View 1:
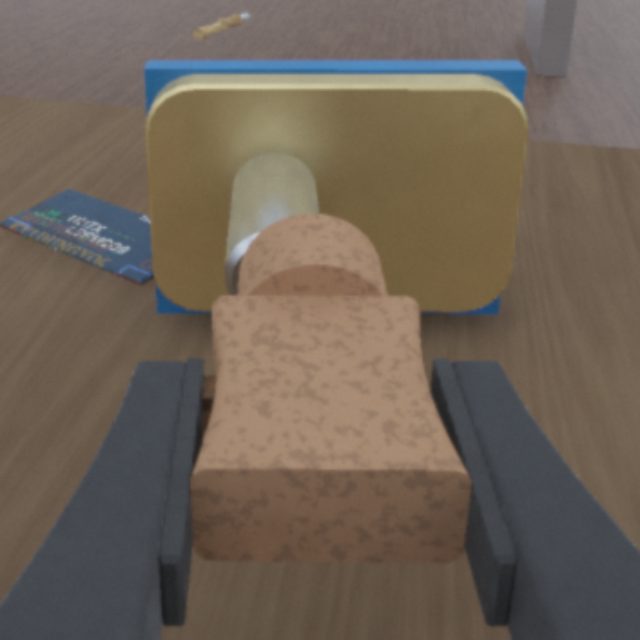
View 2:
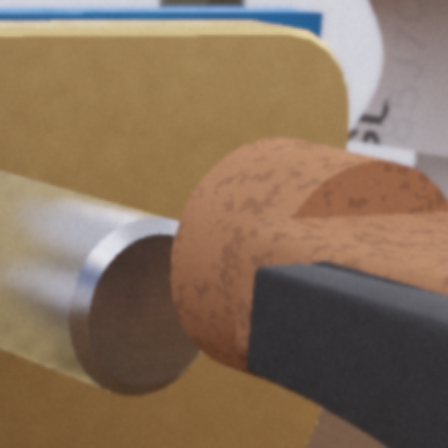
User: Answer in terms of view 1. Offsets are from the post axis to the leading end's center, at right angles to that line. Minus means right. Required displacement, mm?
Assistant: 5.8 mm

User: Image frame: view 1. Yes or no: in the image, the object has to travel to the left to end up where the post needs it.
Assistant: Yes

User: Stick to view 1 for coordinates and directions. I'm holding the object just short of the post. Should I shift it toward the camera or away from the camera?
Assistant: I should shift it away from the camera.

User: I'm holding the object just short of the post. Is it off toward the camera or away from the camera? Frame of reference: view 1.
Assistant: It's off toward the camera.

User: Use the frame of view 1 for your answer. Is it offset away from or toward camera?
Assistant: Toward
